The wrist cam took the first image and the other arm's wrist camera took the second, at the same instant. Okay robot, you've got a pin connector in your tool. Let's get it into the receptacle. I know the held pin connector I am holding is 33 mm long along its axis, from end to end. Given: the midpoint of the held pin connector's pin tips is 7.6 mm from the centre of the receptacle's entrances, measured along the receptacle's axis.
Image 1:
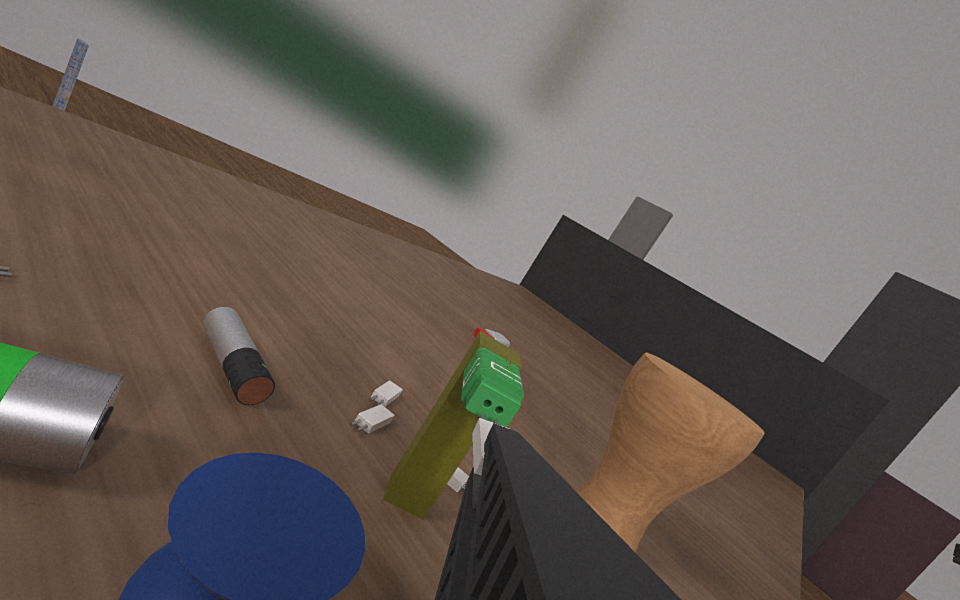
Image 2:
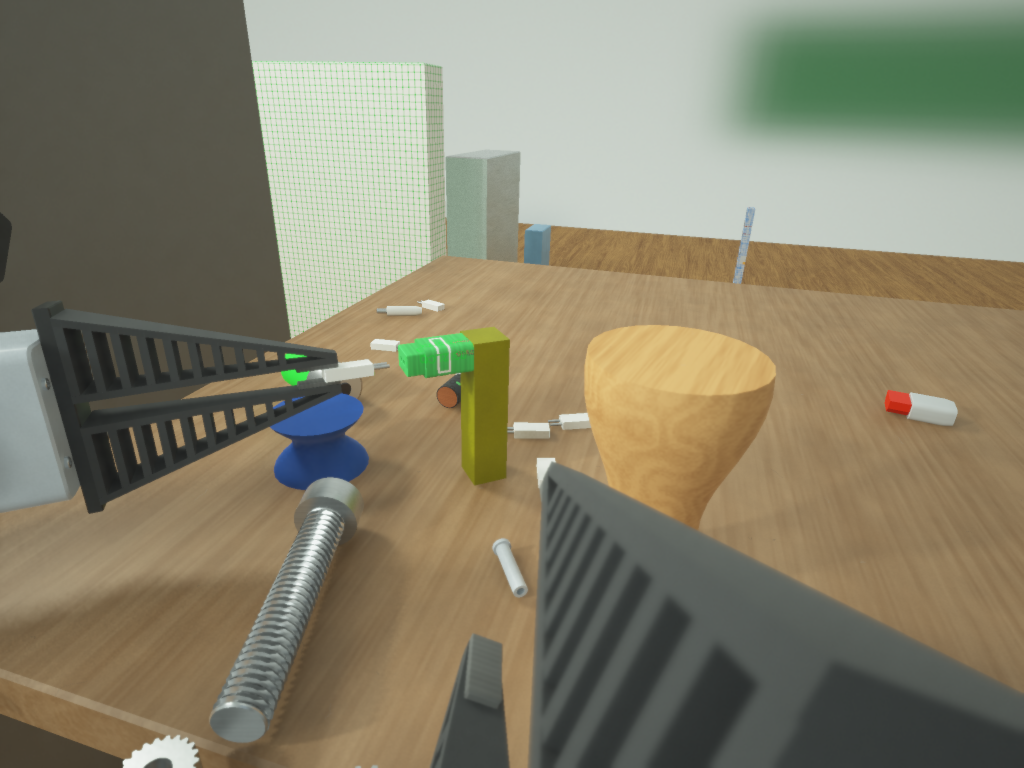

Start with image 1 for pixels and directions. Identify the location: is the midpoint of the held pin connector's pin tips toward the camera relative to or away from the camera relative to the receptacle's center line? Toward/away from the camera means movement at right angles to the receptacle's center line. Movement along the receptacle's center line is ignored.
Away
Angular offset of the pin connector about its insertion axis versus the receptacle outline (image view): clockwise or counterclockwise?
counterclockwise
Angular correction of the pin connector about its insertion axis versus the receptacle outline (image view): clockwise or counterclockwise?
clockwise
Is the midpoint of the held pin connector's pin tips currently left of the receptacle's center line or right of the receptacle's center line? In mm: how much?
1 mm left
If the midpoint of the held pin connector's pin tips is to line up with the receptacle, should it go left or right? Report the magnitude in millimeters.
1 mm right
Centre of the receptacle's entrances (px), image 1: (493, 407)
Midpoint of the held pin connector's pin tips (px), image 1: (489, 418)
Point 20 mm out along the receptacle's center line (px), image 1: (494, 433)
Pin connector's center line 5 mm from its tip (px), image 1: (490, 425)
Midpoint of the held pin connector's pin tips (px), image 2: (387, 364)
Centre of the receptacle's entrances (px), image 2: (402, 360)
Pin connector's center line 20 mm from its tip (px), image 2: (349, 370)
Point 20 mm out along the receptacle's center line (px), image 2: (364, 366)
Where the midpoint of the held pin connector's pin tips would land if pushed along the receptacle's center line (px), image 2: (402, 362)
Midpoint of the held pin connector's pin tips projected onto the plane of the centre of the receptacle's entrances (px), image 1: (489, 409)
